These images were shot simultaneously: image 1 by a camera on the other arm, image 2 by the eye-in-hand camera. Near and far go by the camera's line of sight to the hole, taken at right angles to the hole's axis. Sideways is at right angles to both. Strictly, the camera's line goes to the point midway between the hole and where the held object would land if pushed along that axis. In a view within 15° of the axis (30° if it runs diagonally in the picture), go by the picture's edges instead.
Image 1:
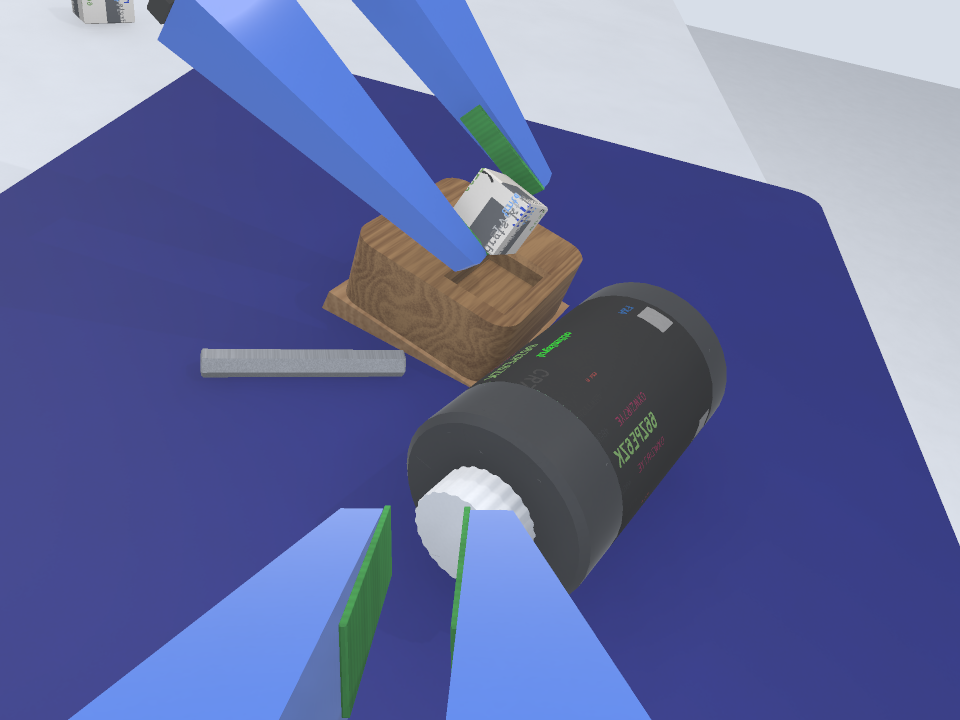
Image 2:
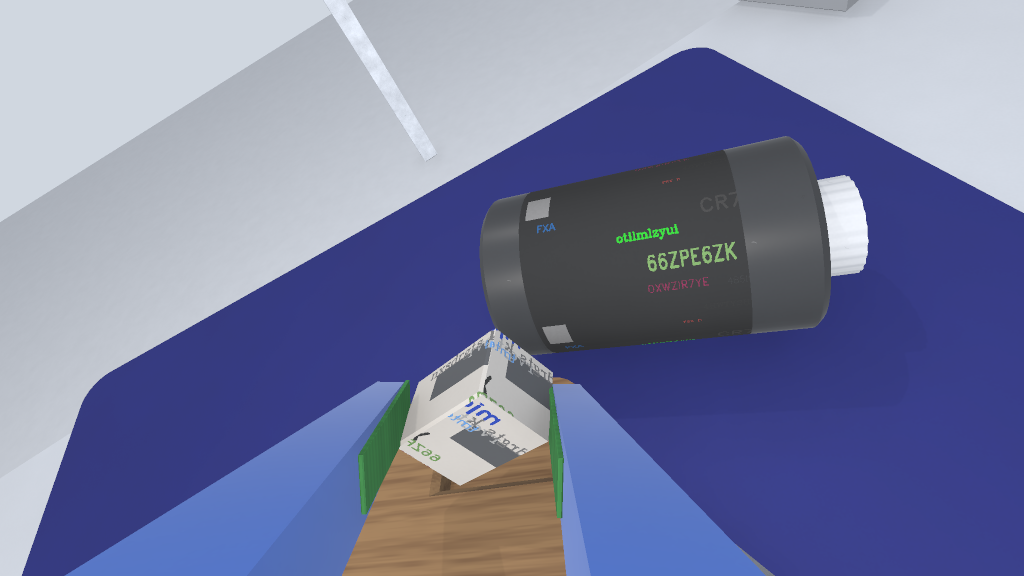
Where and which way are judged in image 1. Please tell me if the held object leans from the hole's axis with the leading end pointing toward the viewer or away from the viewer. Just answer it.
toward
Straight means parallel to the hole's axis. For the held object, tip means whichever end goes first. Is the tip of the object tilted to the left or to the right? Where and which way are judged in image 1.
The tip is tilted to the left.
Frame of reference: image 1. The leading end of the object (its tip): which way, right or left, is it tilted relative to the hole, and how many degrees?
Left, 15°
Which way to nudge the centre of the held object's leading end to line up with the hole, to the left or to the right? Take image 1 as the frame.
right
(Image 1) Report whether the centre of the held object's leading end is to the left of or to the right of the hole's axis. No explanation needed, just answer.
left
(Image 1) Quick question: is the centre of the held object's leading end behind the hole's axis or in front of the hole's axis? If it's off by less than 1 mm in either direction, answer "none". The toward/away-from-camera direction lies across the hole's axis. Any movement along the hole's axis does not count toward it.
in front
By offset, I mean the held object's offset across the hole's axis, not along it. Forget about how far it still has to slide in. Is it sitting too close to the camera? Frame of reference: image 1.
Yes
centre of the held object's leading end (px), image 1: [481, 237]
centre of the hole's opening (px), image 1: [499, 274]
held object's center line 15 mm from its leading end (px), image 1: [507, 202]
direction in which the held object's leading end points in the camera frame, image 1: [-0.59, 0.75, 0.29]
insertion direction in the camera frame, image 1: [-0.30, 0.70, 0.65]
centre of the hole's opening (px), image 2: [493, 442]
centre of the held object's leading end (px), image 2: [508, 430]
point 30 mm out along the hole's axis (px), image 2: [447, 385]
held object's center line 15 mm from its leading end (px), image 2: [463, 399]
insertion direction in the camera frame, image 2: [0.36, 0.68, 0.64]
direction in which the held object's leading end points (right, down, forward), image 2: [0.72, 0.60, 0.36]
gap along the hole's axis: 17.7 mm
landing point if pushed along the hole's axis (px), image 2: [532, 462]
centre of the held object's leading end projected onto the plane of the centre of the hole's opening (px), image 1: [466, 276]
